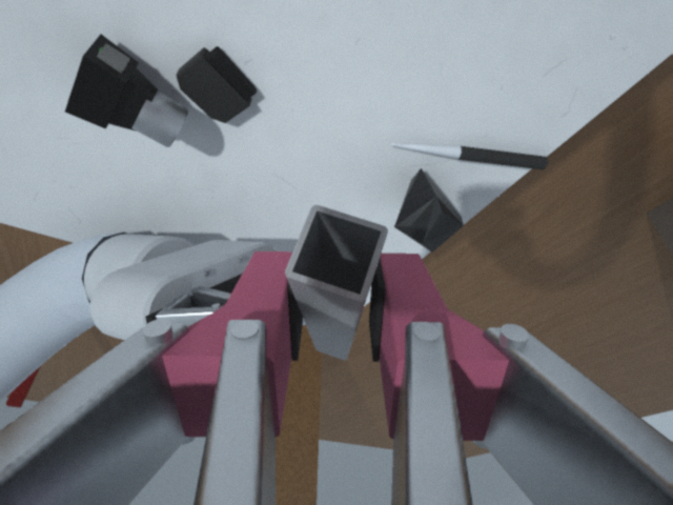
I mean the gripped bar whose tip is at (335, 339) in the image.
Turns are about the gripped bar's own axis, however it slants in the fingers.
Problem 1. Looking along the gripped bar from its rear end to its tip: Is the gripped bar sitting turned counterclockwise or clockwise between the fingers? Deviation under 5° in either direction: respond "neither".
Clockwise
